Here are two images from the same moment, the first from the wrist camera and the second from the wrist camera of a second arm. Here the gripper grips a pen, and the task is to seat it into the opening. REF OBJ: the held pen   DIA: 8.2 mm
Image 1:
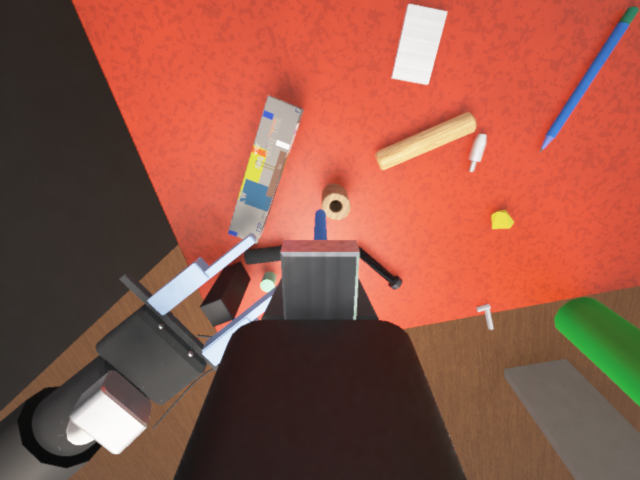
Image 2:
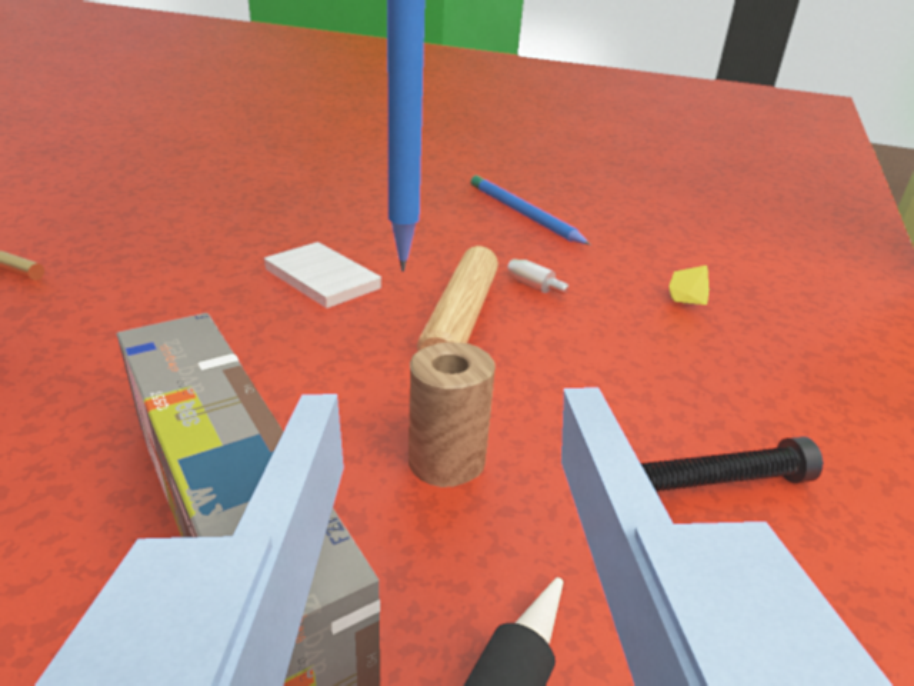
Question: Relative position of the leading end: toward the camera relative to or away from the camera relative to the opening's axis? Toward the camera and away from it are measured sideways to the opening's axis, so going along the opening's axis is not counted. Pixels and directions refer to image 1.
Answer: toward
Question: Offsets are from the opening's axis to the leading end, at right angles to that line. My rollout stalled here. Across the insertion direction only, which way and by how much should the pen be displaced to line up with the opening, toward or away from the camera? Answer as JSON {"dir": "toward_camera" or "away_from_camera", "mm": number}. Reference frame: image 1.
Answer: {"dir": "away_from_camera", "mm": 9.2}
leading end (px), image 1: [320, 208]
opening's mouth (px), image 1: [335, 206]
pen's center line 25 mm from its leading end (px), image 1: [320, 218]
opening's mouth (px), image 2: [450, 362]
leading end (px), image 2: [403, 271]
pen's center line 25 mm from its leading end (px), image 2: [403, 182]
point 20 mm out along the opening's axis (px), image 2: [453, 305]
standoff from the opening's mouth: 33.4 mm
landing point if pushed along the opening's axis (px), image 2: [401, 372]
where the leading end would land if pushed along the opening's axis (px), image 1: [320, 197]
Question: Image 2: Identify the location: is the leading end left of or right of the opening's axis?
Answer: left
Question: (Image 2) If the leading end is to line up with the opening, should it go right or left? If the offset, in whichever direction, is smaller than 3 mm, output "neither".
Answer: right
